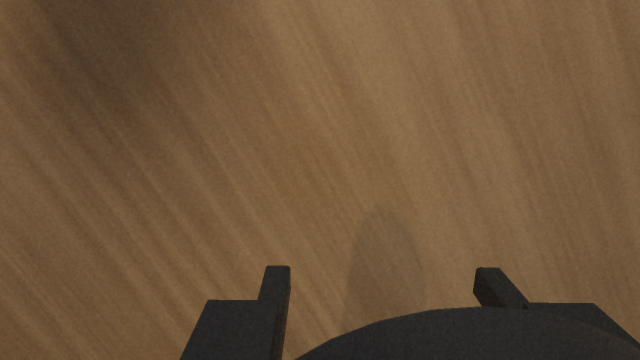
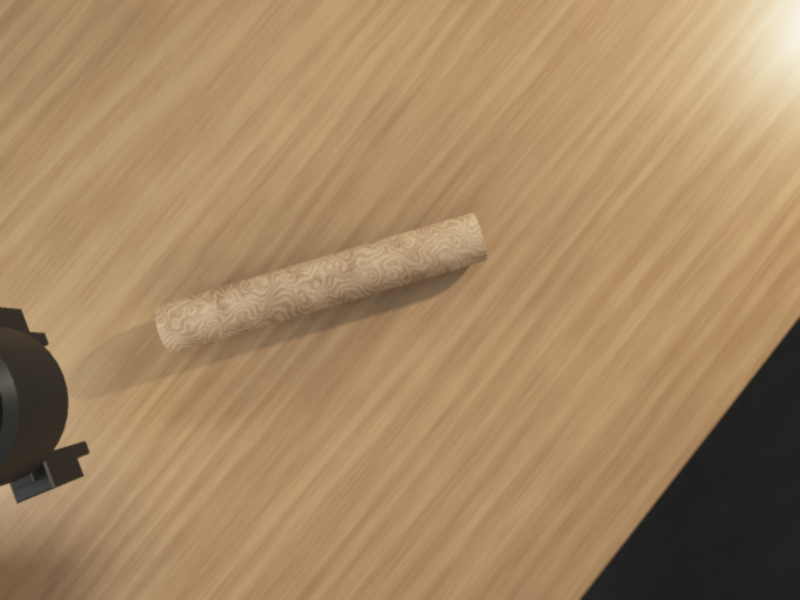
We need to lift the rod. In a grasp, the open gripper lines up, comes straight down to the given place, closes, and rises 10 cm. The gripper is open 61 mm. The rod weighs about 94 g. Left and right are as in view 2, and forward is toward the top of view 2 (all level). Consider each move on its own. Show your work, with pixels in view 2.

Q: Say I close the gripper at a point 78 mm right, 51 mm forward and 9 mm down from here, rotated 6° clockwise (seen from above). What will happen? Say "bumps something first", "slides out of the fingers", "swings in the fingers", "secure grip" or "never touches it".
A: Open fingertips: (185, 262) and (210, 358)
Their height above the table: 26 mm
Way in: clear.
The fingers overlap it by 5 mm from their tips.
They meet a corner or a slope.
That's too steep for friction to hold.
Answer: slides out of the fingers

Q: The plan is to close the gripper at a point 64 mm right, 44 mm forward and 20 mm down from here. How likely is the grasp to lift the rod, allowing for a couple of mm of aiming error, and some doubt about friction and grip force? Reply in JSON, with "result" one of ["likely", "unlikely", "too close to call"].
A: Open fingertips: (162, 277) and (198, 367)
Their height above the table: 15 mm
Way in: clear.
The fingers overlap it by 16 mm from their tips.
Width at the pads: 31 mm
Once gripped, the pads press on it about 10° from head-on.
Weight: about 94 g
Center of mass: (323, 282), 92 mm horizontally from the middle of where it's gripped
The pads can hold that.
Answer: {"result": "likely"}
